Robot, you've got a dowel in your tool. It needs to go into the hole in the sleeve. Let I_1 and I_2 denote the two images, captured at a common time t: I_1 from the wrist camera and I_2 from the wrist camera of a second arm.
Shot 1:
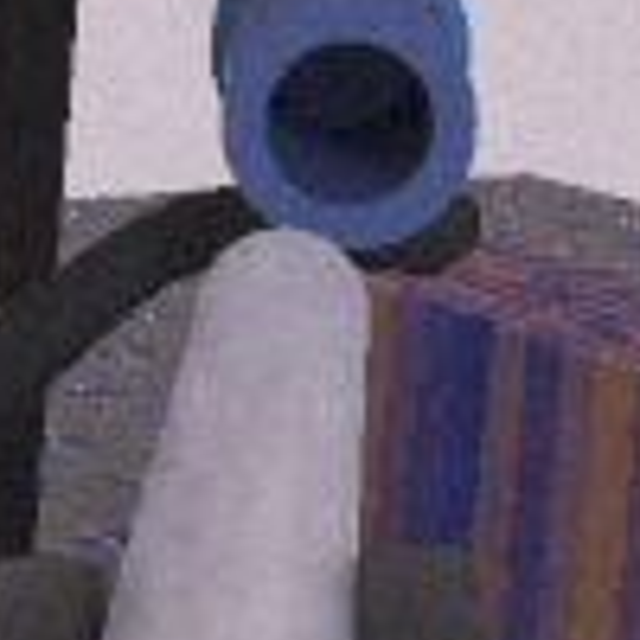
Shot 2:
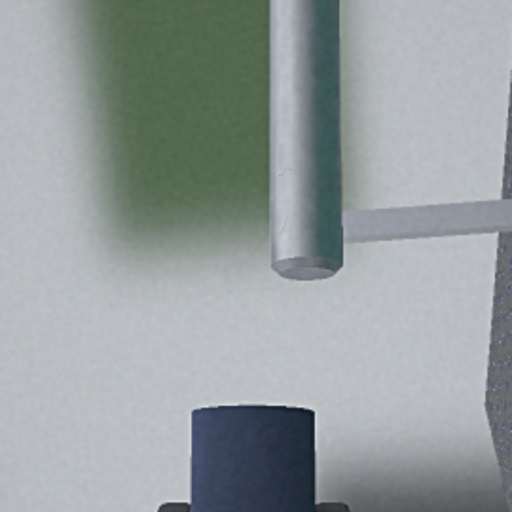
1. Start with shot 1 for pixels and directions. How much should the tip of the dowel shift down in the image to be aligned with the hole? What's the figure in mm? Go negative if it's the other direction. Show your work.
Tip at (284, 305), hole at (349, 123)
Gap along the axis ≈ 18.7 mm
Pushed straight in, it lands at (284, 235)
Its miss has a component of 111.1 px down in the image
Scale that way ≈ 14.76 px/mm
Offset = 111.1 / 14.76 = 7.5 mm
So: -7.5
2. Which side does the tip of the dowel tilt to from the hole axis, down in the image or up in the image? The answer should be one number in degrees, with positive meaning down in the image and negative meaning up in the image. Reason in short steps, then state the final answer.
Tip at (284, 305)
50 mm back along its center line: (236, 604)
If it were straight, that would be at (283, 605)
The difference has a component of 0.7 px up in the image
At about 22.74 px/mm, that's 0.7 / 22.74 = 0.0 mm
Its back end leans asin(0.0 / 50) = 0° that way
So: 0
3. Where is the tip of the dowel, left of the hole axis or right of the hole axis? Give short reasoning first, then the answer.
Tip at (284, 305), hole at (349, 123)
Gap along the axis ≈ 18.7 mm
Pushed straight in, it lands at (284, 235)
Its miss has a component of 65.0 px left
Scale that way ≈ 15.05 px/mm
Offset = 65.0 / 15.05 = 4.3 mm
So: left
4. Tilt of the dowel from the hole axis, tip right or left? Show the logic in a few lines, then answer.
Tip at (284, 305)
50 mm back along its center line: (236, 604)
If it were straight, that would be at (283, 605)
The difference has a component of 47.5 px left
At about 23.73 px/mm, that's 47.5 / 23.73 = 2.0 mm
Its back end leans asin(2.0 / 50) = 2° that way, so its tip points right
So: right
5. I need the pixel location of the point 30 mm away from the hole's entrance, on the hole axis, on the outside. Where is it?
(361, 225)
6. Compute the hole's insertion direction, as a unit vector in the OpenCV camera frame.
[-0.01, -0.14, 0.99]
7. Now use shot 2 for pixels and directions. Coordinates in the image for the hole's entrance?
(253, 412)
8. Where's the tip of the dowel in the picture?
(306, 274)
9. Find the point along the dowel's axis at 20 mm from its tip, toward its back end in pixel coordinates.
(305, 136)
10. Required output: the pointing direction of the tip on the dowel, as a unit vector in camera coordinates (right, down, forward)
[0.00, 0.99, -0.15]
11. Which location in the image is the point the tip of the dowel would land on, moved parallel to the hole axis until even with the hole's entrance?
(308, 408)
